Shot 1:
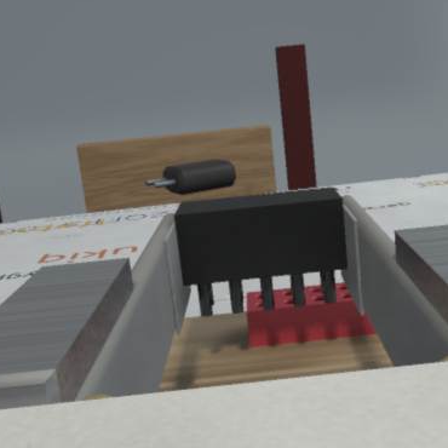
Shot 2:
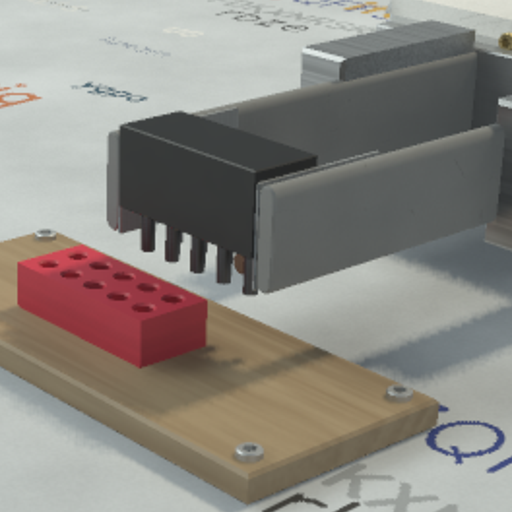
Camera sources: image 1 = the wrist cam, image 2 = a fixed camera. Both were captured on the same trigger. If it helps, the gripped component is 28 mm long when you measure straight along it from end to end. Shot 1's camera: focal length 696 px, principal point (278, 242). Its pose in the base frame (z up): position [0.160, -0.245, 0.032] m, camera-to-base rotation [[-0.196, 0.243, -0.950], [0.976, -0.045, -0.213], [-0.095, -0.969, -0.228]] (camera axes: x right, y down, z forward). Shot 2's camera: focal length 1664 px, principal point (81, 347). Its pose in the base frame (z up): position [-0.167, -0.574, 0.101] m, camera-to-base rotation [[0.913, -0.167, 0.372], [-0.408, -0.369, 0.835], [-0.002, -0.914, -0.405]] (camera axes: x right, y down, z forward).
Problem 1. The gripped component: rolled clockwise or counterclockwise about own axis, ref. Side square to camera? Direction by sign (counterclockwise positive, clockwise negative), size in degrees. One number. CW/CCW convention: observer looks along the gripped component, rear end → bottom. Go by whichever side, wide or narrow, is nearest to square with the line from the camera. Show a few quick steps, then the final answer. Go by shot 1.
Across its bottom, its midline runs from (202, 310) to (334, 296)
Square to the camera, that would run from (202, 310) to (334, 296)
So it's rolled about 0°
Final answer: 0
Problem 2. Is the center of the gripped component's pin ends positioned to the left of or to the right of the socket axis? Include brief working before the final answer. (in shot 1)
Bottom at (268, 303), socket at (319, 294)
Gap along the axis ≈ 3.9 mm
Pushed straight in, it lands at (269, 317)
Its miss has a component of 51.1 px left
Scale that way ≈ 3.63 px/mm
Offset = 51.1 / 3.63 = 14.1 mm
Final answer: Left
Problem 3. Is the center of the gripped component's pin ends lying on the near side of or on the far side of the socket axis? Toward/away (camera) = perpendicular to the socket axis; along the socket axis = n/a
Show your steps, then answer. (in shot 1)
Shot 1: bottom at (268, 303), socket at (319, 294)
Shot 2: bottom at (211, 266), socket at (109, 280)
Let g be the gap along the axis, d the offset away from shot 1's camera, and s the offset to the right in shot 1
s ≈ -14.1 mm
In shot 1 it looks -1.4 mm out along the axis: 0.95 g + 0.3 d + 0.01 s = -1.4
In shot 2 it looks 21.4 mm across the axis (right is positive): -0.8 d - 0.6 s = 21.4
Solving: g = 3.8 mm, d = -16.2 mm
Final answer: Near side
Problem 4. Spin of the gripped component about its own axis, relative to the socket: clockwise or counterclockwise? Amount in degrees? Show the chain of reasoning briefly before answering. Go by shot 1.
Across its bottom, its midline runs from (202, 310) to (334, 296)
Matched to the socket, that would run from (202, 310) to (334, 296)
So it's rolled about 0°
Final answer: 0 degrees
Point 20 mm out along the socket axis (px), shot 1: (313, 225)
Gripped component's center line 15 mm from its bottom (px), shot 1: (262, 248)
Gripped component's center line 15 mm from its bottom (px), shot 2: (213, 198)
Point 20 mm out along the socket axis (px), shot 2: (110, 190)
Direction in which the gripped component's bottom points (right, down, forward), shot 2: [0.00, 0.91, 0.40]
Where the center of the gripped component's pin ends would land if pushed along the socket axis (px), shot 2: (211, 283)
